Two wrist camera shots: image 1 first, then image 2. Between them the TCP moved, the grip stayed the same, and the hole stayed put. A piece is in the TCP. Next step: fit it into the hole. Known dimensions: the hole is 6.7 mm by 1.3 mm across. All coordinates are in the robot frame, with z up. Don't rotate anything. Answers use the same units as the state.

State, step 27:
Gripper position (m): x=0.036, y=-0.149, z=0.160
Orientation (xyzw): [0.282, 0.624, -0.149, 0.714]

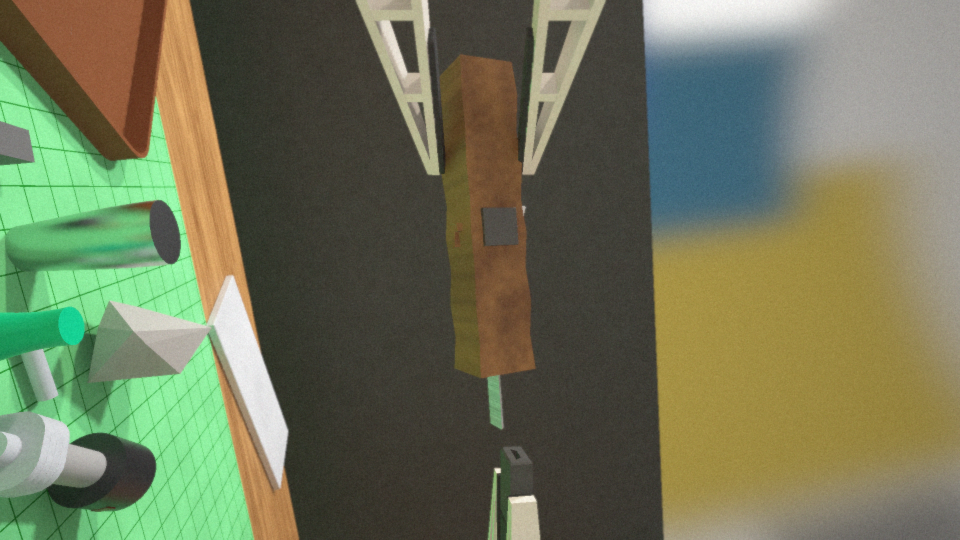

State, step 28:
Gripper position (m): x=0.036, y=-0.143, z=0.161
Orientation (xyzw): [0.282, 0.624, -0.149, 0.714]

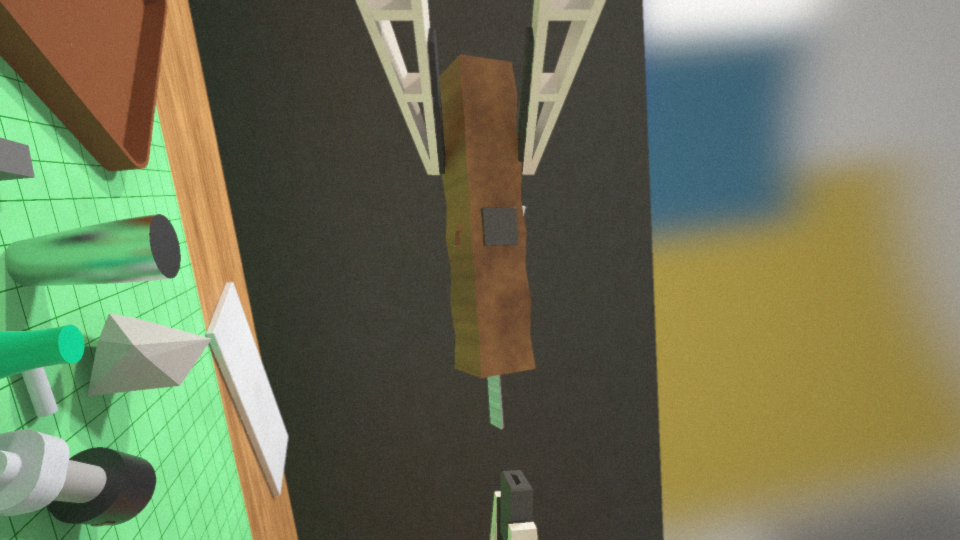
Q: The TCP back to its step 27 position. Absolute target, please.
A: x=0.036, y=-0.149, z=0.160
